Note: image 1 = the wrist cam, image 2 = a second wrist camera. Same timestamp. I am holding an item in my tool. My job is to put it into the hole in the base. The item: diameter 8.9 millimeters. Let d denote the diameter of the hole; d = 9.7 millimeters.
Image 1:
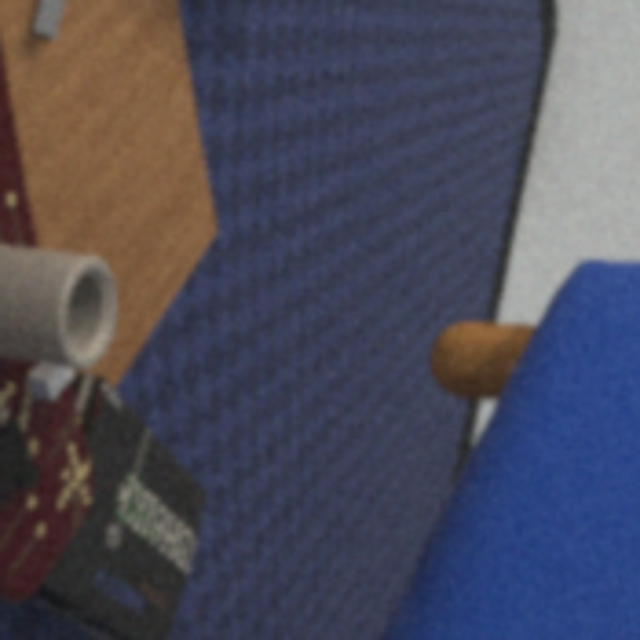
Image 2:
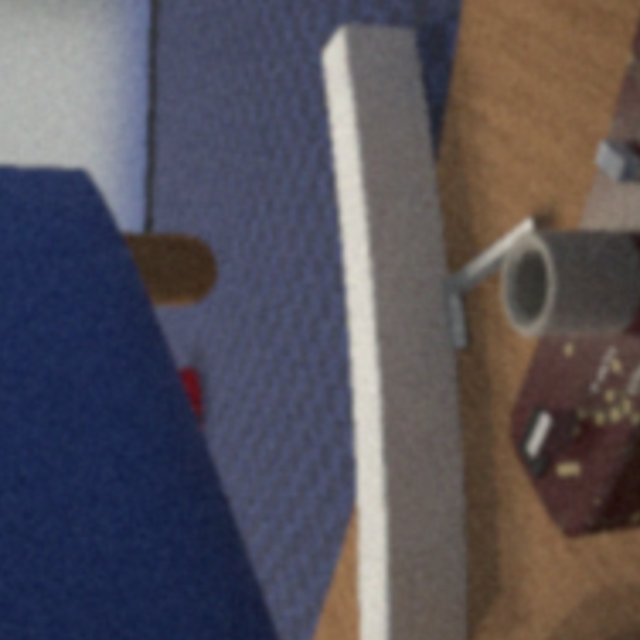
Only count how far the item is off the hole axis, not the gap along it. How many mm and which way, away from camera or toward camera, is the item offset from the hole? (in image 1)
1.9 mm away from the camera.
